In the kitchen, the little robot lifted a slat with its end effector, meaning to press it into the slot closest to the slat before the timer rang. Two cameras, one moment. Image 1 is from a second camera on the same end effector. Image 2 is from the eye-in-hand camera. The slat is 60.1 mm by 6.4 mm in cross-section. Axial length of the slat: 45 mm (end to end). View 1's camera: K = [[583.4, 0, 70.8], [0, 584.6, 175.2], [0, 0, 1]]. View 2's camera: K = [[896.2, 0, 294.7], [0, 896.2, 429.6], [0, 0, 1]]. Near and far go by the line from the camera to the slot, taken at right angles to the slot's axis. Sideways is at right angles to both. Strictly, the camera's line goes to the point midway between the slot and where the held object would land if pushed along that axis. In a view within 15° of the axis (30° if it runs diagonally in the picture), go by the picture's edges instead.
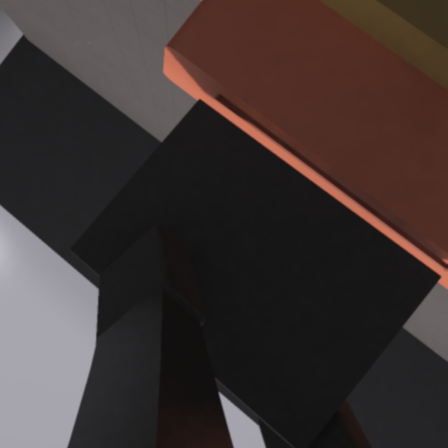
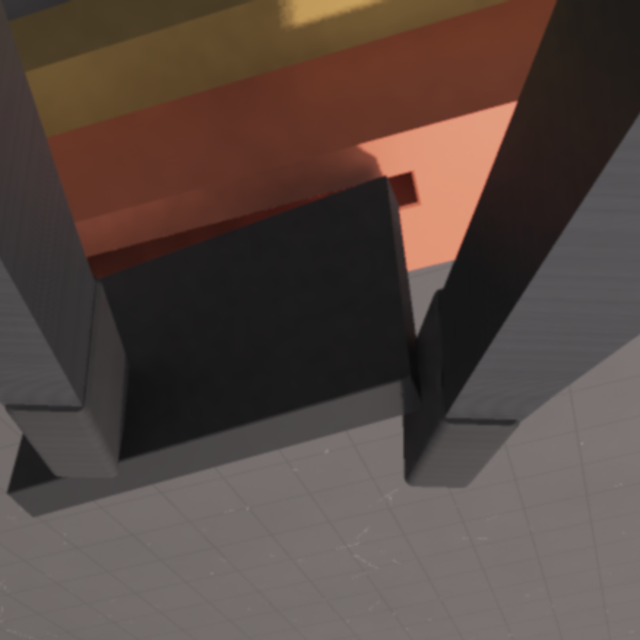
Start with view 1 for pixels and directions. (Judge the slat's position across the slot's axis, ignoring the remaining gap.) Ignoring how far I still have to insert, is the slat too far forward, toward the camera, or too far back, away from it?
It's too far forward.

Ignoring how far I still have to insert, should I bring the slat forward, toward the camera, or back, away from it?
I should bring it back.

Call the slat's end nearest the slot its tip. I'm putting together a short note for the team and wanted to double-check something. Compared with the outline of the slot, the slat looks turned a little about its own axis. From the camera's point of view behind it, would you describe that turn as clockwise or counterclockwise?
Counterclockwise

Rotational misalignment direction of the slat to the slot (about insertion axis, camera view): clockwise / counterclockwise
counterclockwise

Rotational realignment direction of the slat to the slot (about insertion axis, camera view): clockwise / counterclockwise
clockwise

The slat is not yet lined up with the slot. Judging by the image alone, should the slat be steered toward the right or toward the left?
Toward the right

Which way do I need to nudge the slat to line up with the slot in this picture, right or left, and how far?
Right, 2.8 mm

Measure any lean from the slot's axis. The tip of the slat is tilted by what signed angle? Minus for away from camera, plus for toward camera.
-8.5°

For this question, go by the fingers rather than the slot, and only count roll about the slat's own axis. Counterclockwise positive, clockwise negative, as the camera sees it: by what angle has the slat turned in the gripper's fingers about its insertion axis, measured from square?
25.7°

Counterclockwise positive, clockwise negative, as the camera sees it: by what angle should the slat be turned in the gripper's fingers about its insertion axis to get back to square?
-25.7°
